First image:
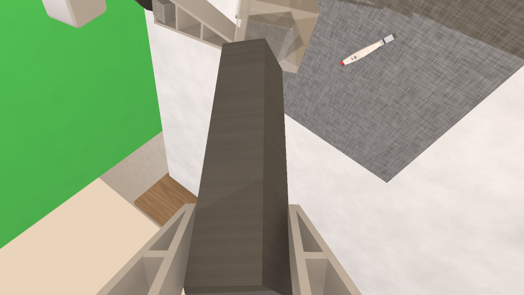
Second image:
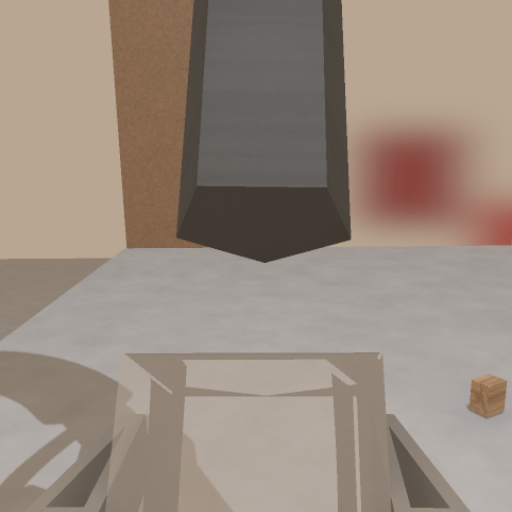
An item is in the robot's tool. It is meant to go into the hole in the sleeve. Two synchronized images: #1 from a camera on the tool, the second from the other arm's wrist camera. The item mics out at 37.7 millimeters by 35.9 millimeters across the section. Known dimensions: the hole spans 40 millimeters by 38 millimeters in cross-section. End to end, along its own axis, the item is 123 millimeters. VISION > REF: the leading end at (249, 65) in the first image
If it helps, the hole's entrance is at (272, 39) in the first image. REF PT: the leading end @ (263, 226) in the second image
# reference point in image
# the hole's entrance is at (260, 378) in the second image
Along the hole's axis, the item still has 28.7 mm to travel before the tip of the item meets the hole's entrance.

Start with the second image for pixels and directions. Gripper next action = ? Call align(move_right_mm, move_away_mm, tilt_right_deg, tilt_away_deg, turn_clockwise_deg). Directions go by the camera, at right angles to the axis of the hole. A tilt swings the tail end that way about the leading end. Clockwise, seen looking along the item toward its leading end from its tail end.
align(-0.1, 14.0, 0, 0, 3)

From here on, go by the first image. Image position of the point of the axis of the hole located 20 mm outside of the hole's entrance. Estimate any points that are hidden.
(272, 58)

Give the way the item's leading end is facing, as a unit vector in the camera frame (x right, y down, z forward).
[0.01, -0.80, 0.61]

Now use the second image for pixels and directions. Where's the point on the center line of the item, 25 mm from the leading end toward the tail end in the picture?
(265, 123)

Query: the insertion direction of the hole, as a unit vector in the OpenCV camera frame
[0.00, 0.94, -0.34]

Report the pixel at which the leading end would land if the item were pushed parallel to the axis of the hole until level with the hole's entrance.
(261, 364)

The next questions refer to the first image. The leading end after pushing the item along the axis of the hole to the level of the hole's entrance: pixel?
(250, 37)

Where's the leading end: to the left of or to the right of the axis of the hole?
Left

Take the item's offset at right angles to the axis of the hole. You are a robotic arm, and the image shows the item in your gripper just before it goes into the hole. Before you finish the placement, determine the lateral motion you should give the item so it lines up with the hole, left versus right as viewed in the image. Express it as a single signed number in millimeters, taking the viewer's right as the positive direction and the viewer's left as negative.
+14.0 mm

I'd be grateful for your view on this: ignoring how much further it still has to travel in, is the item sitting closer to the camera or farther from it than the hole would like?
closer

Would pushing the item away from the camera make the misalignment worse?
No
